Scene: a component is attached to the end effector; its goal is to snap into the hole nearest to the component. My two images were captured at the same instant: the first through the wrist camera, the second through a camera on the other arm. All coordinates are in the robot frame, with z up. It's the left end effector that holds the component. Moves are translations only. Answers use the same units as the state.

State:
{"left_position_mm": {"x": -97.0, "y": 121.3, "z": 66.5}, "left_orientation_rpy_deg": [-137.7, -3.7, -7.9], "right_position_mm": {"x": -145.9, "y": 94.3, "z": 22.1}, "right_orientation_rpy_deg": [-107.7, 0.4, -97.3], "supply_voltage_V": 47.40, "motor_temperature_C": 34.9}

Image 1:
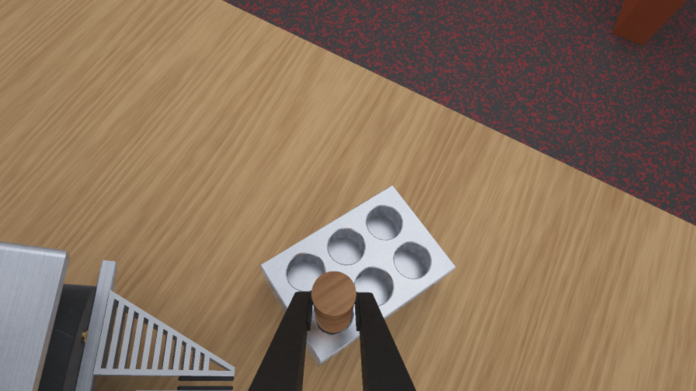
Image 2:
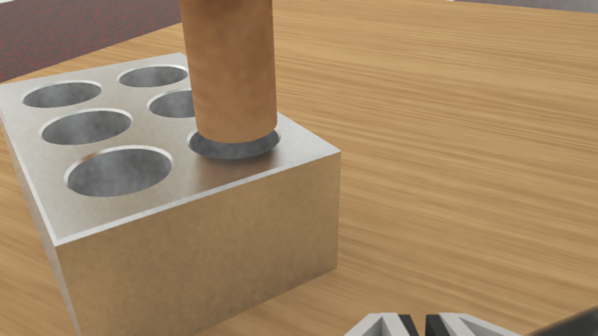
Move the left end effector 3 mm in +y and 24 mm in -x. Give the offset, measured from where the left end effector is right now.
{"x": -24.0, "y": 3.0, "z": 0.0}
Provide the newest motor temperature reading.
34.9 C
